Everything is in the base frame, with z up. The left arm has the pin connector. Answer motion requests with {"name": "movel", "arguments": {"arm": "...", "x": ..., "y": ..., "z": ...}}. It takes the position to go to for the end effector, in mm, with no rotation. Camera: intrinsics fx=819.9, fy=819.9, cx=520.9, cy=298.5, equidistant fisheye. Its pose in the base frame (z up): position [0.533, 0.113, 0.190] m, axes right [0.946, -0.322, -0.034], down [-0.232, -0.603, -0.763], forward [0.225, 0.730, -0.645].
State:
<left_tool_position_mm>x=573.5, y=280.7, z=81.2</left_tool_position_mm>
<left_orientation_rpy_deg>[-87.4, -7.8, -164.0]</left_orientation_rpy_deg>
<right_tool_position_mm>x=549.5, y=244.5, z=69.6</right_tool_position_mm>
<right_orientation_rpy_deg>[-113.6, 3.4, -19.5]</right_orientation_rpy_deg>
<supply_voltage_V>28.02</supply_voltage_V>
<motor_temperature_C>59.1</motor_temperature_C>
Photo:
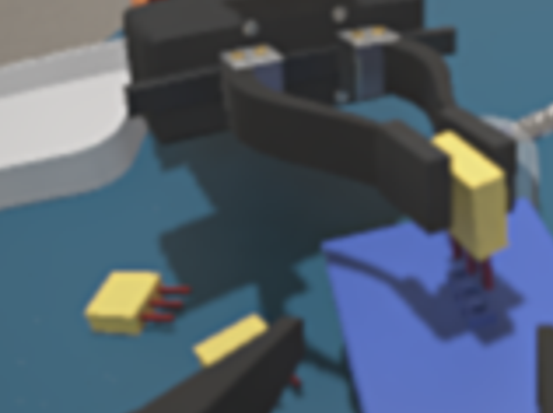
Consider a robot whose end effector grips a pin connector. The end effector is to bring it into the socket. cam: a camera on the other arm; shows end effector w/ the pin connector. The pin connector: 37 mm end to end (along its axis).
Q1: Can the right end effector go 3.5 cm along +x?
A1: {"name": "movel", "arguments": {"arm": "right", "x": 584.5, "y": 244.5, "z": 69.6}}
